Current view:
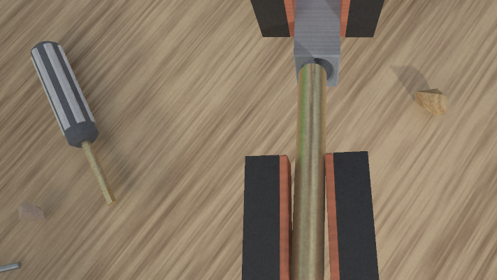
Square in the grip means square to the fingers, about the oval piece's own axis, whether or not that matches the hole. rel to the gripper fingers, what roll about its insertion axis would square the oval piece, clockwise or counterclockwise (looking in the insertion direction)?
counterclockwise

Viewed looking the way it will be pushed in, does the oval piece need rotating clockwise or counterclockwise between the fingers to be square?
counterclockwise

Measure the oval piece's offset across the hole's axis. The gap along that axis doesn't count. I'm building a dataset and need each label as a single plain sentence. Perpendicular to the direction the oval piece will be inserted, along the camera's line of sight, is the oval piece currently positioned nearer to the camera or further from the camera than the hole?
It is positioned nearer to the camera.

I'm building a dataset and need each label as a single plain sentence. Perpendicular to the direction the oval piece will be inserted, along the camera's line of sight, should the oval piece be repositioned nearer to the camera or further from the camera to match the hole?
It should be repositioned further from the camera.

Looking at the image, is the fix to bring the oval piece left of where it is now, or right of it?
The fix is to bring it right.

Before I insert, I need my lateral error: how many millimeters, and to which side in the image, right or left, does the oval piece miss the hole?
1.3 mm, left
